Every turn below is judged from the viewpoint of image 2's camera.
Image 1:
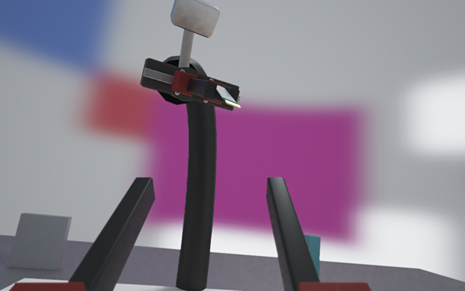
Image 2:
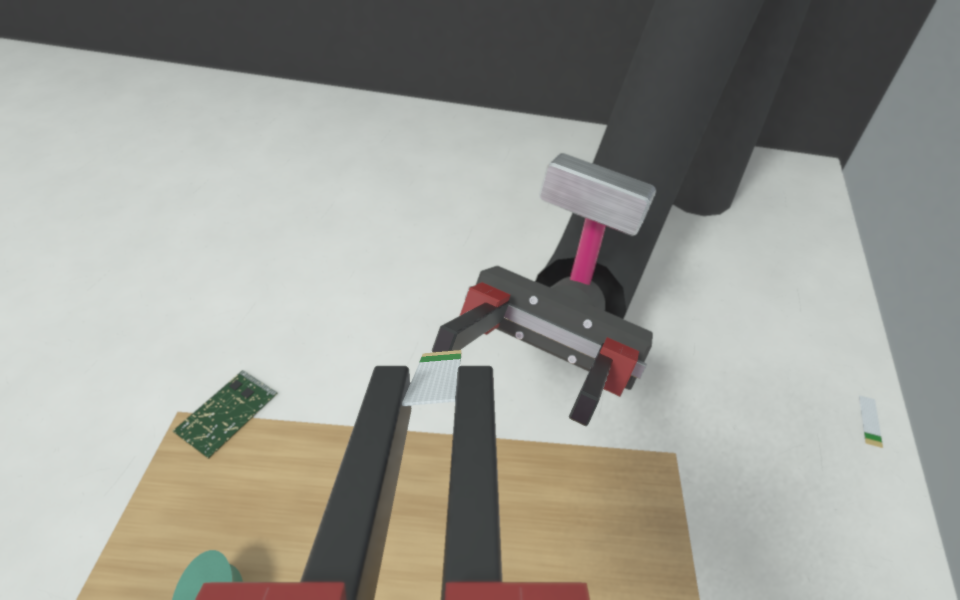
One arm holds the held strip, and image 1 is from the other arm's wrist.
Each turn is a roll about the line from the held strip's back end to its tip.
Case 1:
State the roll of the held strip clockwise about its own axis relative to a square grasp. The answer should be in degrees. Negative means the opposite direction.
-5

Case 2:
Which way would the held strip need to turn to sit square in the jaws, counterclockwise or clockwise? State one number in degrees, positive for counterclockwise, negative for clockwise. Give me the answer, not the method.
-5

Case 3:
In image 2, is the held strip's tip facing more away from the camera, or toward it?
away
